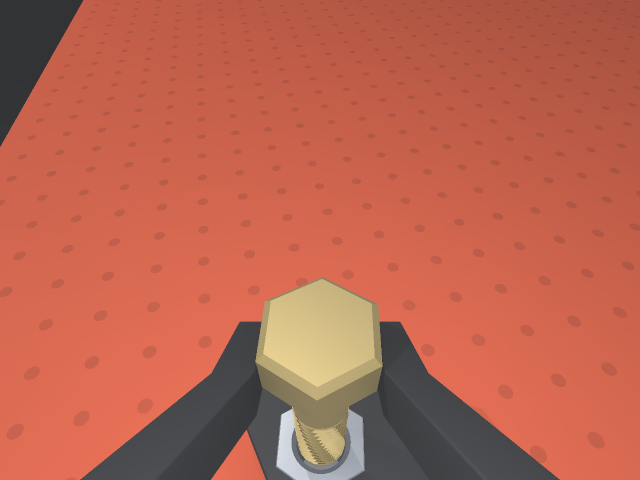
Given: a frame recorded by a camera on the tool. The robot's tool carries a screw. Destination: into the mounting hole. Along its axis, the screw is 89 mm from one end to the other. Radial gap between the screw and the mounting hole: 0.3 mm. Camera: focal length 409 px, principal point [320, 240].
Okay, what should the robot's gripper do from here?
It's lined up and straight, so slide it straight in.
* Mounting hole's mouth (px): [321, 440]
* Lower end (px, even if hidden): [321, 440]
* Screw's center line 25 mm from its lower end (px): [320, 418]
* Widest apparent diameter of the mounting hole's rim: 53 px
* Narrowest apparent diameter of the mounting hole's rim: 49 px
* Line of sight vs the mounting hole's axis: 17°
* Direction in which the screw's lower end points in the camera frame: [0.00, 0.68, 0.73]
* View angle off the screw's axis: 17°
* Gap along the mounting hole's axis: 0 mm
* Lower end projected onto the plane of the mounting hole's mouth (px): [321, 440]
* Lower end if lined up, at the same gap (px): [321, 440]
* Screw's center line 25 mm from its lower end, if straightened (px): [321, 418]
